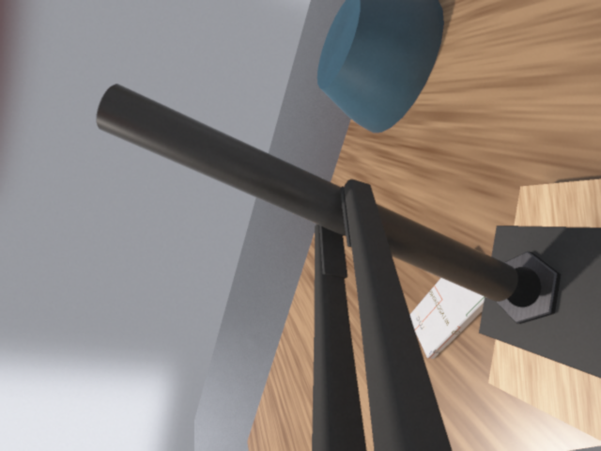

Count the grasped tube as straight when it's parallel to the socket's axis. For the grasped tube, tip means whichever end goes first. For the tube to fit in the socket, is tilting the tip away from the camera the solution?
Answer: Yes

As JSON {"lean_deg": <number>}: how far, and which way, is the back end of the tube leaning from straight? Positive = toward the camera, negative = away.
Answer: {"lean_deg": -8}

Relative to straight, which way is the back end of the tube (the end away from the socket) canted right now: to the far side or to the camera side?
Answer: Far side

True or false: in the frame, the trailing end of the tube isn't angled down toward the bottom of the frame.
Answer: True
